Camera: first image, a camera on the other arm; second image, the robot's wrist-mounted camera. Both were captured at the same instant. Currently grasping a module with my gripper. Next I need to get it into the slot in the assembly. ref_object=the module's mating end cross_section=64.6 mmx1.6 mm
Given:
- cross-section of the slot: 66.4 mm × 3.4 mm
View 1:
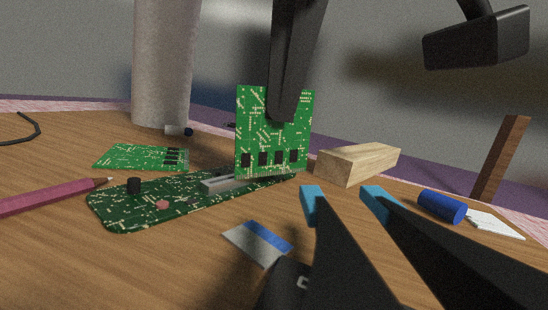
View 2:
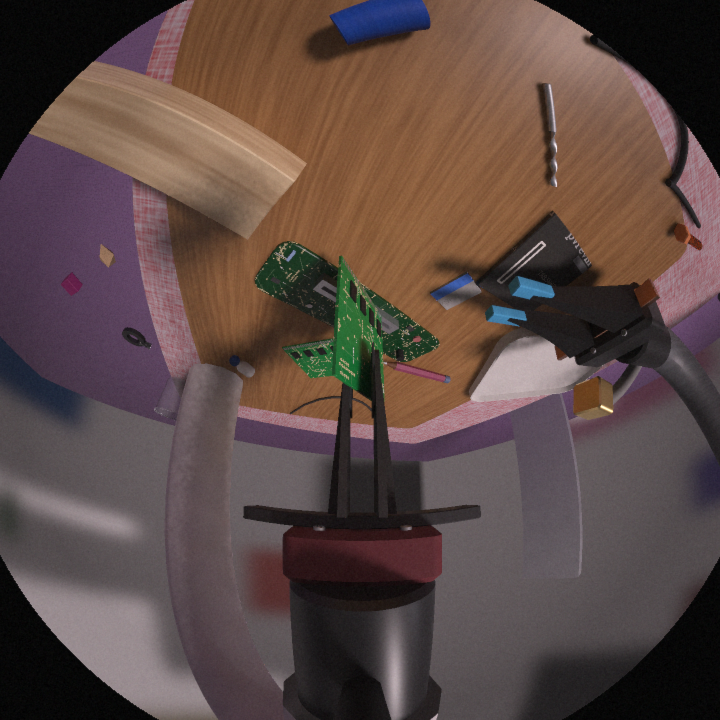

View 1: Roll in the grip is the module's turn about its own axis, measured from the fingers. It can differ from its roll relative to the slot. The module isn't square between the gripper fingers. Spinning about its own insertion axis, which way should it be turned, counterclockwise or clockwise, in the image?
clockwise
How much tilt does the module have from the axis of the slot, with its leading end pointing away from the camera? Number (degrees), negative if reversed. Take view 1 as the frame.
0.7
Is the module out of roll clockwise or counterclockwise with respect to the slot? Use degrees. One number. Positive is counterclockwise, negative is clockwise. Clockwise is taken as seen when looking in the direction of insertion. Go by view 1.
-24.3
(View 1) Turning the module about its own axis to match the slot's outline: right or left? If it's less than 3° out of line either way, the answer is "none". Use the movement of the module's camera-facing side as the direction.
right
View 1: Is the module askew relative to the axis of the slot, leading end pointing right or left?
right
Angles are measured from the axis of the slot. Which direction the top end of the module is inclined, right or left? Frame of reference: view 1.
It is inclined to the left.
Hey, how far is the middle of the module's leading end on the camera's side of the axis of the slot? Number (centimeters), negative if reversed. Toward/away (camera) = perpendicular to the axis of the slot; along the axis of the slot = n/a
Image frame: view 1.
0.0
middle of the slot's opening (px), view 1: x=242, y=174
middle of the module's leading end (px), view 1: x=272, y=175
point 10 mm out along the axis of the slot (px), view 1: x=244, y=163
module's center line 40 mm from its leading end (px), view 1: x=276, y=126
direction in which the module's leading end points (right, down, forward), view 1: [-0.07, 0.96, 0.28]
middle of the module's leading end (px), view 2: x=363, y=289
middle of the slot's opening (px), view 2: x=360, y=309
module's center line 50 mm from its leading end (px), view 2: x=363, y=362
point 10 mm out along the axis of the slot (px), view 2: x=359, y=320
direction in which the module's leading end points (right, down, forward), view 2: [0.00, -0.93, 0.38]
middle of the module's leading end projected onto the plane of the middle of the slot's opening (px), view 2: x=363, y=285
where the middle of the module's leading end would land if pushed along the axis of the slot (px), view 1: x=271, y=179
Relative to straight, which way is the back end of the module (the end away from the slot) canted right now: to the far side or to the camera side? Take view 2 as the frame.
Far side
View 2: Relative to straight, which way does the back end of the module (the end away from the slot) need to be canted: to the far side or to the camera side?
Camera side
